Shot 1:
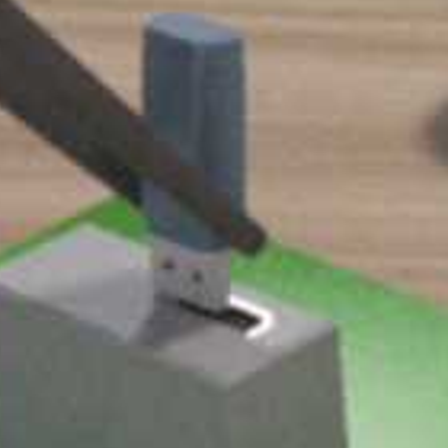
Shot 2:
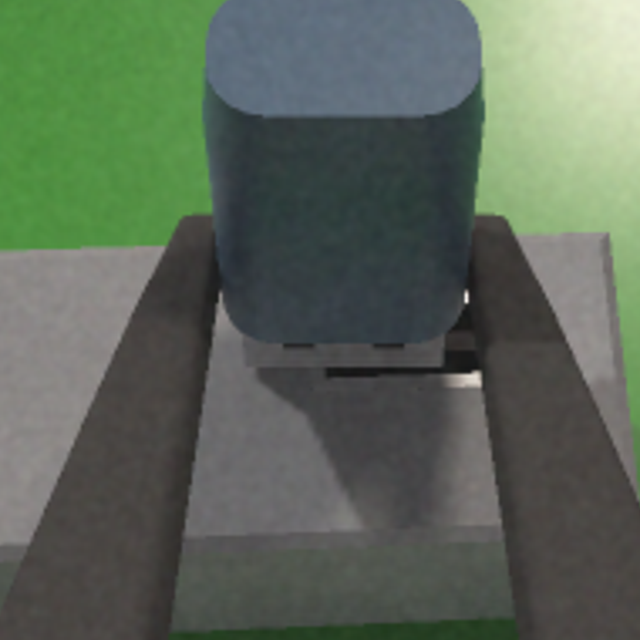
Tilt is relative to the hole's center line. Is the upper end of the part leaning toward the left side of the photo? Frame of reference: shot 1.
No
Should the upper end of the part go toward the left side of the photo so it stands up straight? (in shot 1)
Yes
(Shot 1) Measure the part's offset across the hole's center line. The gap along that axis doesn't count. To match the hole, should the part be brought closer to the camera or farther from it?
Closer
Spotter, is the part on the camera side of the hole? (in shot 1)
No
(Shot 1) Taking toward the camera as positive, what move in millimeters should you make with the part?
4 mm
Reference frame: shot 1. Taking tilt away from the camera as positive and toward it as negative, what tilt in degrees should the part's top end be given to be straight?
-7°
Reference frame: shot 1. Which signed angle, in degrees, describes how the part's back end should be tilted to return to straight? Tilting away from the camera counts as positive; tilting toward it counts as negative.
-7°
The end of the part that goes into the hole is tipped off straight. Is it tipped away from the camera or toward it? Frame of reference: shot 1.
toward
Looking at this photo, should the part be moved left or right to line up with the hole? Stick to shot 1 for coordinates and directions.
It should be moved right.
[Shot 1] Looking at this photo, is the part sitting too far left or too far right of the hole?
It's sitting too far left.
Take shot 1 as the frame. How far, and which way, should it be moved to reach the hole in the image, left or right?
4 mm right
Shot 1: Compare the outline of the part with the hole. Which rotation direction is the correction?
Counterclockwise
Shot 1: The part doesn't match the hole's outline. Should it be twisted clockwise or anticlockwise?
anticlockwise
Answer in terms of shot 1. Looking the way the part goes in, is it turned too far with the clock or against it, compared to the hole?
With it
